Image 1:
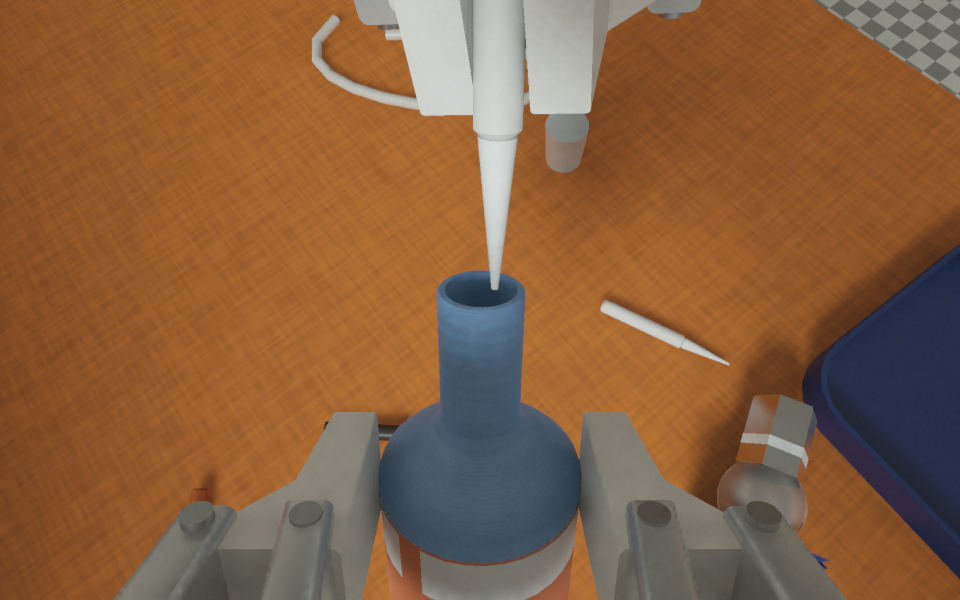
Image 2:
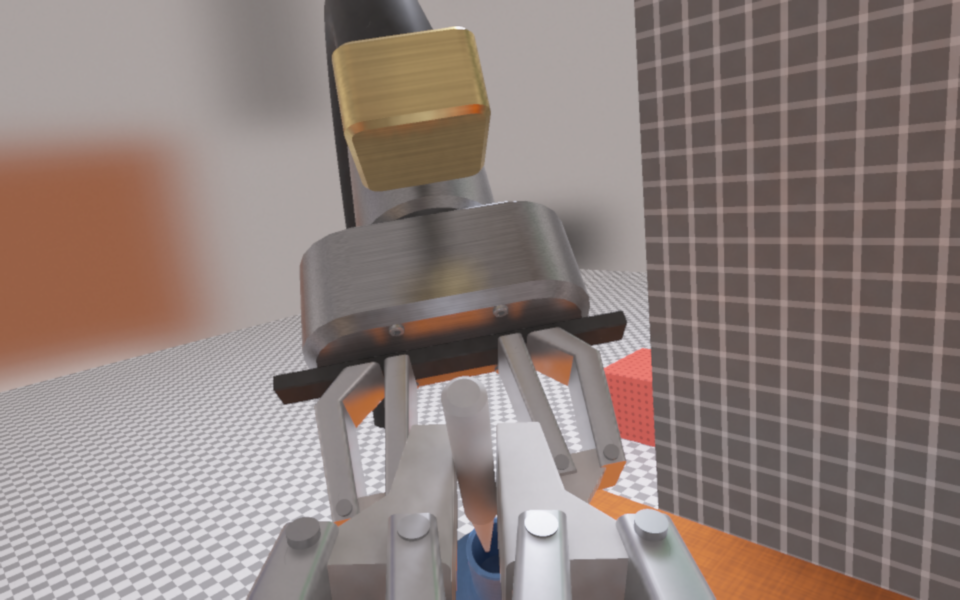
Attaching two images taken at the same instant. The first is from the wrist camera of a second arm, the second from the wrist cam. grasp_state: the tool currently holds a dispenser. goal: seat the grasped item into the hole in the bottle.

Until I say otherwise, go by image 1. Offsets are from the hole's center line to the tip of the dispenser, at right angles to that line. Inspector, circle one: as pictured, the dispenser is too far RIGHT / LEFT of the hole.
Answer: Right
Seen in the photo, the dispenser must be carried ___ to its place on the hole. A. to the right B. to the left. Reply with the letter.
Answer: B
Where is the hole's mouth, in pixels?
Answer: [481, 289]
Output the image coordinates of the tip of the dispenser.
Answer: [494, 288]
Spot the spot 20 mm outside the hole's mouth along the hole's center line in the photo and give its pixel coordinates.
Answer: [481, 164]
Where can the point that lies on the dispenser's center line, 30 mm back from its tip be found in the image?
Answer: [498, 90]
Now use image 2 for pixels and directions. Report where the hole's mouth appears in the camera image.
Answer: [496, 547]
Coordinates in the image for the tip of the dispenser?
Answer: [487, 549]
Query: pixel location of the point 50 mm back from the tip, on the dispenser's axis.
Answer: [472, 450]
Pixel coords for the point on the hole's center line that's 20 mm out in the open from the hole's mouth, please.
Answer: [492, 515]
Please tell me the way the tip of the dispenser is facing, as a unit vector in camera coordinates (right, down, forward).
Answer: [0.06, 0.64, 0.76]
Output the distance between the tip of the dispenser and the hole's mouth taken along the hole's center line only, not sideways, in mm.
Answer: 0.2 mm
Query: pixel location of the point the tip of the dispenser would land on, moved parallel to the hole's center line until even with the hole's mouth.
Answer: [487, 549]
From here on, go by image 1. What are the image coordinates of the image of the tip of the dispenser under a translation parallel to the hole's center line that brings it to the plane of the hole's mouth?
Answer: [494, 289]
